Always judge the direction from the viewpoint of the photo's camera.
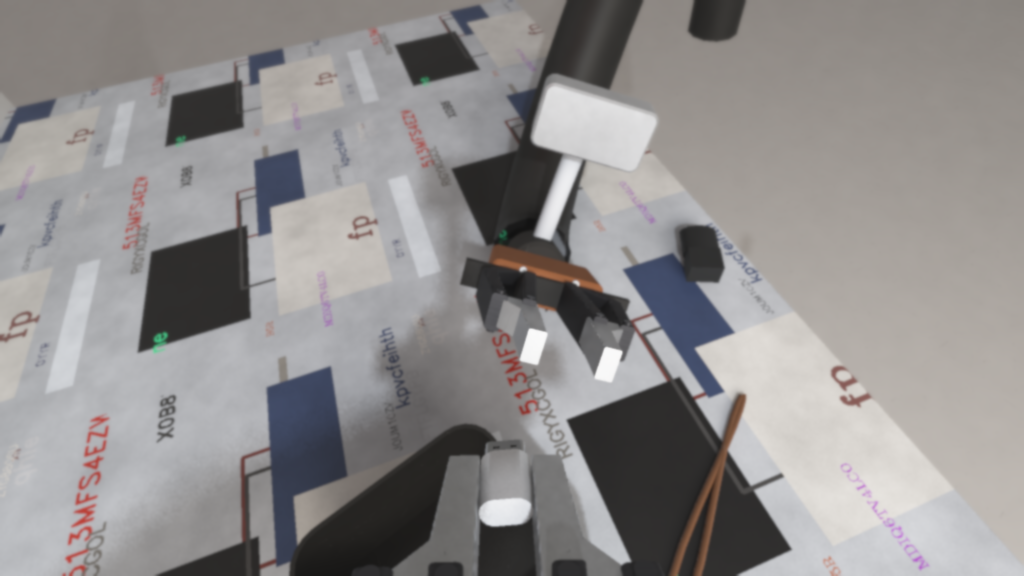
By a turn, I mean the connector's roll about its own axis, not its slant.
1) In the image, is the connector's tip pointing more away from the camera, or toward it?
away
